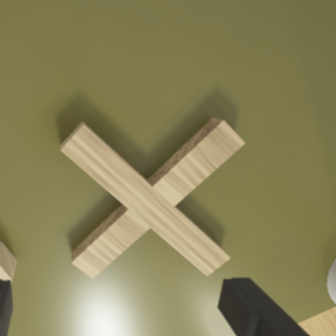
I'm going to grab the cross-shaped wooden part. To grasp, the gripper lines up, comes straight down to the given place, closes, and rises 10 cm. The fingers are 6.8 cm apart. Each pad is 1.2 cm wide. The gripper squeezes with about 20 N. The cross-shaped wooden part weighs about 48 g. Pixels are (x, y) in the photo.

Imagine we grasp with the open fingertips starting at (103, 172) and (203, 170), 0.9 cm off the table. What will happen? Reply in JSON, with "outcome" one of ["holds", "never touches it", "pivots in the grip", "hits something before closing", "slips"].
{"outcome": "hits something before closing"}
